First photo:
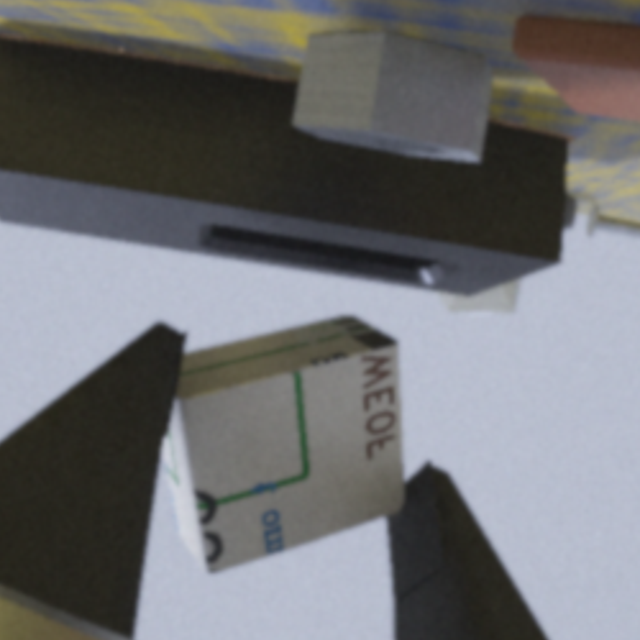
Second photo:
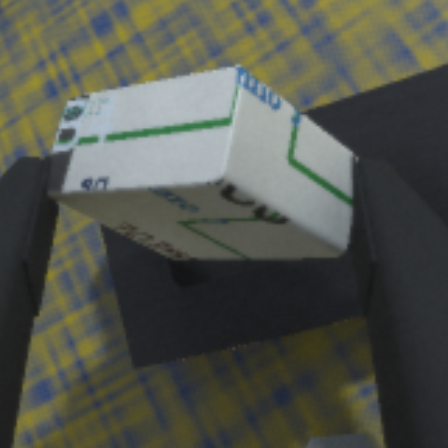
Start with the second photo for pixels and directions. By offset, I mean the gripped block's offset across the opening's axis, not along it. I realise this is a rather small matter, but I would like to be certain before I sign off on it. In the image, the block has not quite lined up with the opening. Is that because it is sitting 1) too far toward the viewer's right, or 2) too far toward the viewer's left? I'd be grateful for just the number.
1

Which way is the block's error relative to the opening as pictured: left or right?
Right

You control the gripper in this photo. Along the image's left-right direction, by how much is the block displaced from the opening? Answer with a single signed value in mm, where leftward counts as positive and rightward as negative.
-6.8 mm

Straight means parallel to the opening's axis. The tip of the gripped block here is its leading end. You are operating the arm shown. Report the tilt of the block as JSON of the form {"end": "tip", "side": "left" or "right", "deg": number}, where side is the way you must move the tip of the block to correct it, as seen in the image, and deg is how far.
{"end": "tip", "side": "left", "deg": 21}

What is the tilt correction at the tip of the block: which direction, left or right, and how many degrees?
Left, 21°

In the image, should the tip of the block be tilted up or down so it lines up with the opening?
up

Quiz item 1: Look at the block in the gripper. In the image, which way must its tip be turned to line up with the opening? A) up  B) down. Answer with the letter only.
A

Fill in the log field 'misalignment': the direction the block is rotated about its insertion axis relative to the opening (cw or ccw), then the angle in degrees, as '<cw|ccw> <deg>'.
cw 17

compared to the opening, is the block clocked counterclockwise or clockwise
clockwise

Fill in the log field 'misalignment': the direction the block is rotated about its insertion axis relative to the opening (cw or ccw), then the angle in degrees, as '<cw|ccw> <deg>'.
cw 17

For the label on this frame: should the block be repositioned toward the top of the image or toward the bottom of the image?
Bottom

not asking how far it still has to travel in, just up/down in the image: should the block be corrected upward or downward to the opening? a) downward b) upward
a

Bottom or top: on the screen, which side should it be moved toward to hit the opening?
bottom
